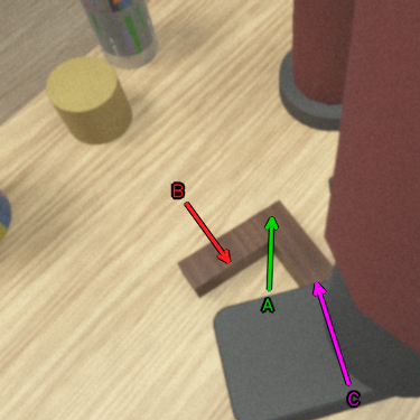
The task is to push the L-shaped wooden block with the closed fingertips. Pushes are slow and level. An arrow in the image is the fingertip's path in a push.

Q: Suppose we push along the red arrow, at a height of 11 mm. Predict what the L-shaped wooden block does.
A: It slides, and turns counterclockwise by about 10° (seen from above).
